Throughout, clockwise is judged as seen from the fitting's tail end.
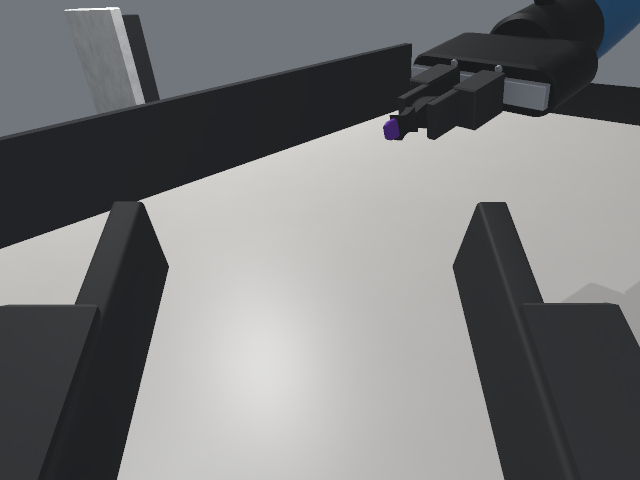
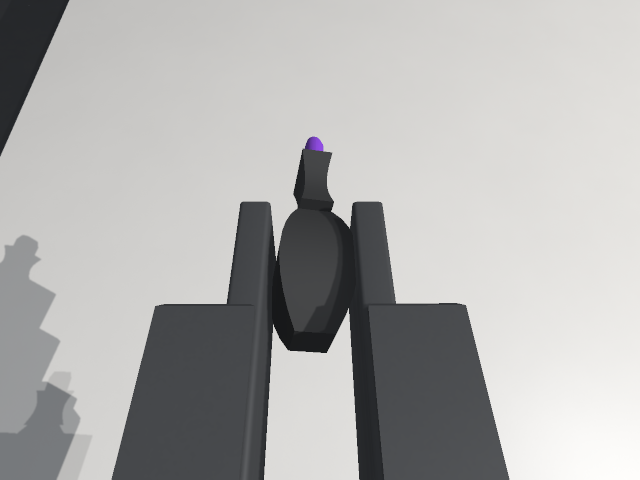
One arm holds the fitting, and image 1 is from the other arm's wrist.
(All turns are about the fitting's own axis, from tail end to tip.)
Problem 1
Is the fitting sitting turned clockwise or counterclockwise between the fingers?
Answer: clockwise
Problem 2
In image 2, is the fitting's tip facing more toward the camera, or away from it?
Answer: away
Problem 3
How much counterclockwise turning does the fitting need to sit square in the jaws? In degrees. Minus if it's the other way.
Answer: 10
